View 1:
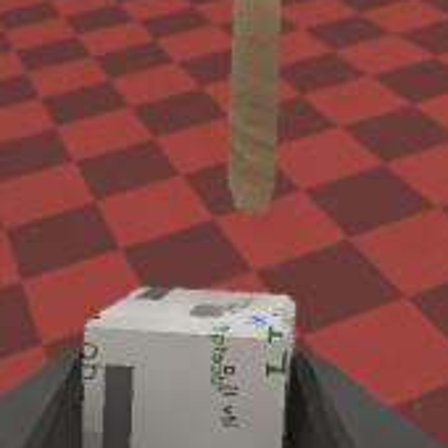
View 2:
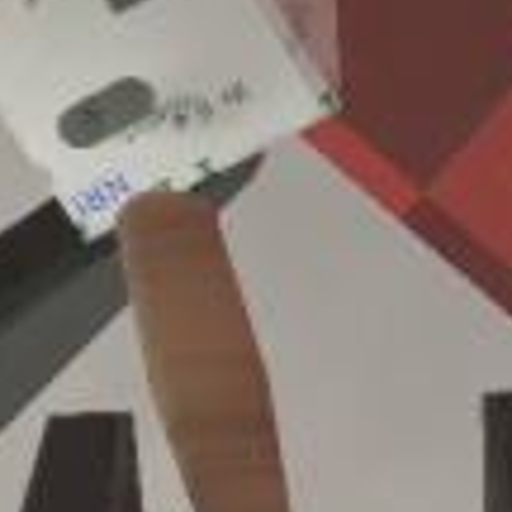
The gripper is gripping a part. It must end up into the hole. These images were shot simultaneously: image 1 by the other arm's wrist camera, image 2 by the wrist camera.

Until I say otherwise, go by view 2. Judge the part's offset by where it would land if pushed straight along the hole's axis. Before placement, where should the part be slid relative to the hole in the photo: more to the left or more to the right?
It should be slid more to the left.
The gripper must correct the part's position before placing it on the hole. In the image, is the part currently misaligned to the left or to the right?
To the right
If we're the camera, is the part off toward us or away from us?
away from us
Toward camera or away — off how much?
1.4 mm away from the camera.
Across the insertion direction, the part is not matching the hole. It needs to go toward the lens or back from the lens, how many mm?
Toward the lens, 1.4 mm.
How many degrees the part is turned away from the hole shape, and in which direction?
30° clockwise
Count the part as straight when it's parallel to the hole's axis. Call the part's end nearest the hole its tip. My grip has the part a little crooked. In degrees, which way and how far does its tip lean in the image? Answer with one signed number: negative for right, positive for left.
7°
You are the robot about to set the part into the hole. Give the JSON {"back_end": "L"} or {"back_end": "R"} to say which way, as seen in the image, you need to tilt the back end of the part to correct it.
{"back_end": "L"}
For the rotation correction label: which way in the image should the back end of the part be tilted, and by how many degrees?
Left, 7°
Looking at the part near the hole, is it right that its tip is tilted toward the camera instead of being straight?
No
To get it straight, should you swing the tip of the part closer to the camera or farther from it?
closer
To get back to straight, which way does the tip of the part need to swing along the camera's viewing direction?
Toward the camera
